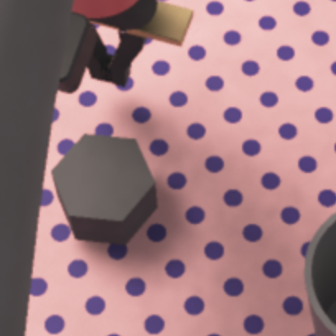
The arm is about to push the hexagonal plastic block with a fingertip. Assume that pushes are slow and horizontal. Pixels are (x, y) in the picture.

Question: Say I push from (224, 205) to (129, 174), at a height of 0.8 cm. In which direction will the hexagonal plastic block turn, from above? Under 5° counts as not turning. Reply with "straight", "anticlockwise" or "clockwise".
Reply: anticlockwise
